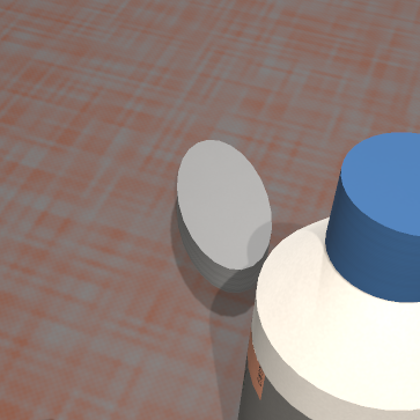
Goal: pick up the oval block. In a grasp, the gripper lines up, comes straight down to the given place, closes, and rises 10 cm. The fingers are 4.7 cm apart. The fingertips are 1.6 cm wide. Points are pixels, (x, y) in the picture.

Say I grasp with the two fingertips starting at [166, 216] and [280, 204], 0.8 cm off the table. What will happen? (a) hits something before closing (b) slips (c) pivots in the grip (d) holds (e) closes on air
d
